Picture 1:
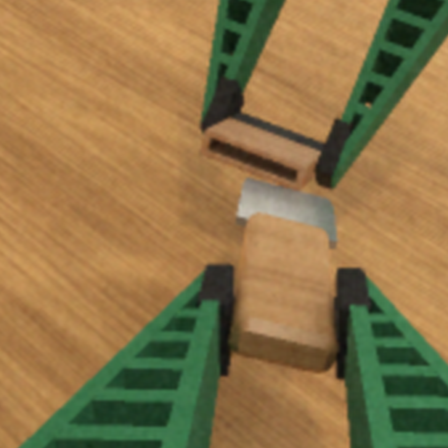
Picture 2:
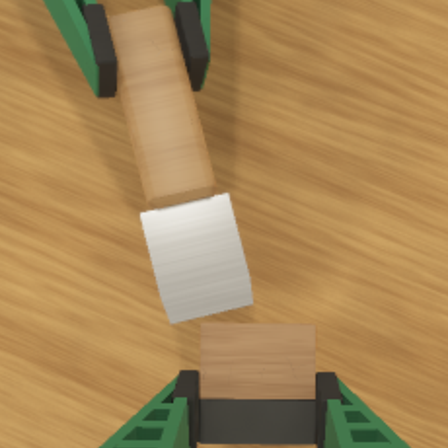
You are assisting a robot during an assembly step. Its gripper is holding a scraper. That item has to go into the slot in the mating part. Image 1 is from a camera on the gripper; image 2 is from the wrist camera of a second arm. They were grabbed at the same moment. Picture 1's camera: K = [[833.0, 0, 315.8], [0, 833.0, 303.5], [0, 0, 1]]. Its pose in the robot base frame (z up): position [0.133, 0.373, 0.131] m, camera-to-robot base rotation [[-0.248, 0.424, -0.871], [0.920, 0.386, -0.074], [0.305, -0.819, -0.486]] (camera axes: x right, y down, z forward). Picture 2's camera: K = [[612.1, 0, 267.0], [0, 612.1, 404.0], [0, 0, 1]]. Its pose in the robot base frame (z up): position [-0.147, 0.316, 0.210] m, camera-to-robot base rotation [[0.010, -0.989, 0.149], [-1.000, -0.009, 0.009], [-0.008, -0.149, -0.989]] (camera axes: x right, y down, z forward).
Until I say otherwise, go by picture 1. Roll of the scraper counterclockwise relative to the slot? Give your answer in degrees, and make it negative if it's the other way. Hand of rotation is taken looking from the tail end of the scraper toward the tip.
2
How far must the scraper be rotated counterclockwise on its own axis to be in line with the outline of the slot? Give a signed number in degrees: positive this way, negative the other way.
-2
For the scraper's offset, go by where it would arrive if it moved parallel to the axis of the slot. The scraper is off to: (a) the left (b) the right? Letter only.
b
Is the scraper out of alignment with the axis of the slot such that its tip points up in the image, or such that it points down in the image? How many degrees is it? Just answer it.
up, 5 deg
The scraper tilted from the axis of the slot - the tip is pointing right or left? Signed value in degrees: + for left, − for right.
14
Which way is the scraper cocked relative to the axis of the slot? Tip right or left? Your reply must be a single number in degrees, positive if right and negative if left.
-14
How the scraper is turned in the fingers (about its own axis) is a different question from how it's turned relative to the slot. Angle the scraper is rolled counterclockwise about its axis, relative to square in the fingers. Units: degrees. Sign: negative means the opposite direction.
-13
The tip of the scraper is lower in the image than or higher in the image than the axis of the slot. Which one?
lower
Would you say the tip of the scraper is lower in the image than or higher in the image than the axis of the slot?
lower
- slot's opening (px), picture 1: (252, 160)
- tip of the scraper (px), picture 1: (287, 190)
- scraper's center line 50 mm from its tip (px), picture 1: (286, 256)
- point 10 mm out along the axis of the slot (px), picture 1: (242, 167)
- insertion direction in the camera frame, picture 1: [0.22, -0.36, 0.91]
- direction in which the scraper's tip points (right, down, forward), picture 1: [-0.02, -0.45, 0.89]
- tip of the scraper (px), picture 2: (212, 314)
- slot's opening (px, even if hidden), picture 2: (258, 325)
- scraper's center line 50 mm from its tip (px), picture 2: (172, 155)
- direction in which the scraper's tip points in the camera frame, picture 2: [0.25, 0.97, -0.07]
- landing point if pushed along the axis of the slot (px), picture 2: (212, 327)
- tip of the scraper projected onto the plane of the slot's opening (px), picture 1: (291, 187)
